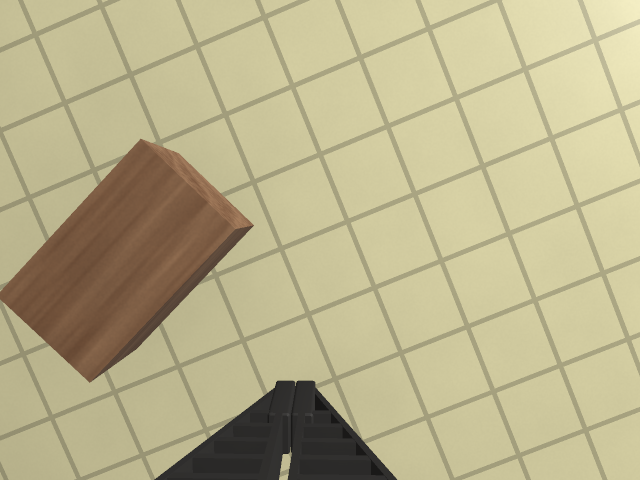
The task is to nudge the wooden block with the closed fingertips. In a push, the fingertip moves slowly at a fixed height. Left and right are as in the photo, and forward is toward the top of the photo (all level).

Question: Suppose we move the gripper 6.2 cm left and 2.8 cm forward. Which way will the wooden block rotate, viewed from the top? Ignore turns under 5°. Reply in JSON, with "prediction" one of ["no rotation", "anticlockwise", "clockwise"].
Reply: {"prediction": "clockwise"}
